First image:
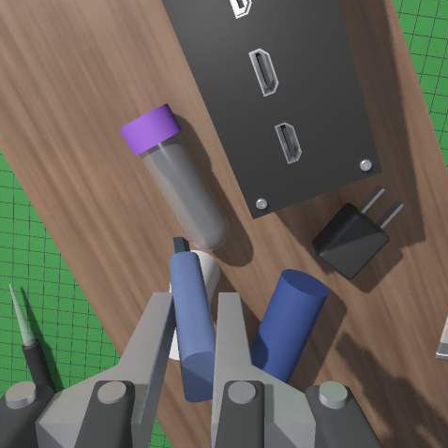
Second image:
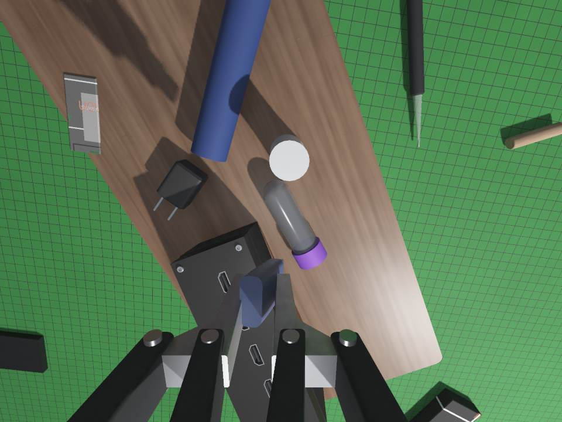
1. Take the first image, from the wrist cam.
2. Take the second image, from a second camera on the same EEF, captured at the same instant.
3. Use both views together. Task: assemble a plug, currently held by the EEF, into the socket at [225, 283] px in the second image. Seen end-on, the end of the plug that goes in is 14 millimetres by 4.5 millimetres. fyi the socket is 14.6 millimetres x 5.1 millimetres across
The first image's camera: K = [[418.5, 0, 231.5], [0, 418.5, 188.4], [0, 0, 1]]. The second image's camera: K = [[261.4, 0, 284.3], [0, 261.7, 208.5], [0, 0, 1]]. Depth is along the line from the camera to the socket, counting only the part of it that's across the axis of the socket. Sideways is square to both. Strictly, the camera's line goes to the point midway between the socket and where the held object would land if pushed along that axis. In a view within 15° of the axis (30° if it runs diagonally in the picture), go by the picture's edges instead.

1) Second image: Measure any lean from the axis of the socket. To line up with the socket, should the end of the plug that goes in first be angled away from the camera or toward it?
toward
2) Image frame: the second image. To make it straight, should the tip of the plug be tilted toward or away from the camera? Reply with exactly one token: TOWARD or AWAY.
TOWARD
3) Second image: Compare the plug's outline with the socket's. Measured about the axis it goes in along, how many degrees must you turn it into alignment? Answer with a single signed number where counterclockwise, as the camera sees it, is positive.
+21 degrees
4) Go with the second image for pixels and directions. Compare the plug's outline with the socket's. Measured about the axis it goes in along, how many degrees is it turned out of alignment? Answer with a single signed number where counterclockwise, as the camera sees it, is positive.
-21 degrees
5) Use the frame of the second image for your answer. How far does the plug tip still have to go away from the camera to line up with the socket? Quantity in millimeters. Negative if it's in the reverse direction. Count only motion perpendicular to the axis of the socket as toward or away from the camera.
37.2
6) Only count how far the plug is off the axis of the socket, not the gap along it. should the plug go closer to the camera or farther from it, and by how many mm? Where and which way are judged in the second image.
farther from the camera, 37.2 mm
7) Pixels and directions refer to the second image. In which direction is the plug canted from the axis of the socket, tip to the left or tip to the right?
right
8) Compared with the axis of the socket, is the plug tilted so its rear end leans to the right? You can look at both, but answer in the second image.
no
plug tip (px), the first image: (181, 254)
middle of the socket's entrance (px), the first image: (289, 142)
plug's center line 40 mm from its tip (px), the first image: (200, 370)
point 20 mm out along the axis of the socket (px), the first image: (300, 161)
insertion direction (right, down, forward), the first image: [-0.06, -0.40, 0.91]
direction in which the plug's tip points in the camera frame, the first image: [-0.21, -0.51, 0.83]
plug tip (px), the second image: (279, 273)
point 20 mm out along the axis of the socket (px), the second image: (215, 297)
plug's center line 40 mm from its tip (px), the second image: (252, 299)
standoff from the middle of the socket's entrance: 38.0 mm
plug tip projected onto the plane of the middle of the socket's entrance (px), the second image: (283, 251)
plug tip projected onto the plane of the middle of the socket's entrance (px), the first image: (186, 200)
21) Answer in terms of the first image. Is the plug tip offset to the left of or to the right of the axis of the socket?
left
